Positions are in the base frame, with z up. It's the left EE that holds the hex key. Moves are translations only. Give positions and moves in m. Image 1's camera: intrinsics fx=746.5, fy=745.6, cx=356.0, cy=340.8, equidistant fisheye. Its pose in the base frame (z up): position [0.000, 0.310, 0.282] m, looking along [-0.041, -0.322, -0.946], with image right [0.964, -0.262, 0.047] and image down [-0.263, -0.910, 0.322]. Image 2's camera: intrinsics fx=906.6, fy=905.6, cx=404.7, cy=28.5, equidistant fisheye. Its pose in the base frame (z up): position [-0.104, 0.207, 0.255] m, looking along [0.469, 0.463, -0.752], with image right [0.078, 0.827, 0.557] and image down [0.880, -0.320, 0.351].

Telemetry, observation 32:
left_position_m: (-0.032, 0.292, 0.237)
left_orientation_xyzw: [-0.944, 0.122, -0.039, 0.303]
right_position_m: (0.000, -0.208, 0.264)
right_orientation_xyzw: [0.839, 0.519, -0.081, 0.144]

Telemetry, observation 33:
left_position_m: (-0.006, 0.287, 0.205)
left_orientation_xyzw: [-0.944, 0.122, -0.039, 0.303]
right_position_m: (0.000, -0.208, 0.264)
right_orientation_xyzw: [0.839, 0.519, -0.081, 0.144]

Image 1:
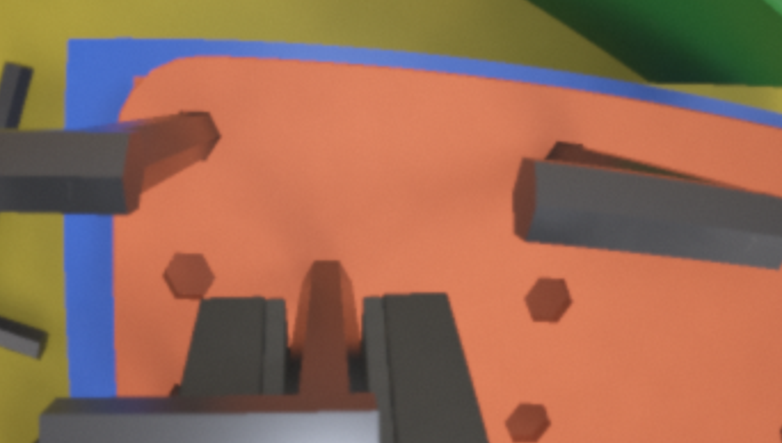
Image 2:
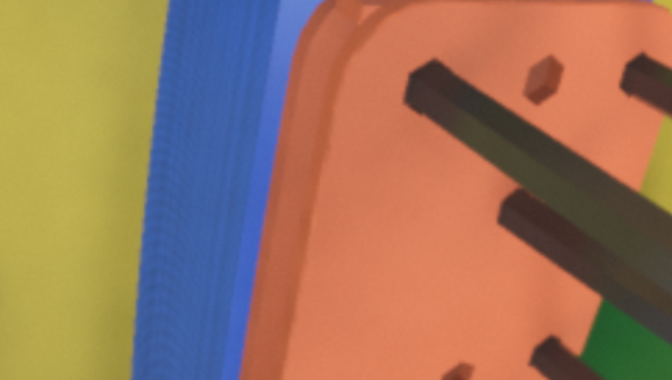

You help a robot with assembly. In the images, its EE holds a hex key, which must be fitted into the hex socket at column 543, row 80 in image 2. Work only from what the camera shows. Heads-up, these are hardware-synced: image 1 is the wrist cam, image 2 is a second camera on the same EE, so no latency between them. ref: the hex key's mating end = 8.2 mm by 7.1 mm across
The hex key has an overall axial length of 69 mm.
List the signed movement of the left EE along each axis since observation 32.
(0.026, -0.005, -0.032)
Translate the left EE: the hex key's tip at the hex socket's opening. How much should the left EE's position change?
(-0.022, 0.007, 0.000)
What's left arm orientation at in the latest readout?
[-0.944, 0.122, -0.039, 0.303]
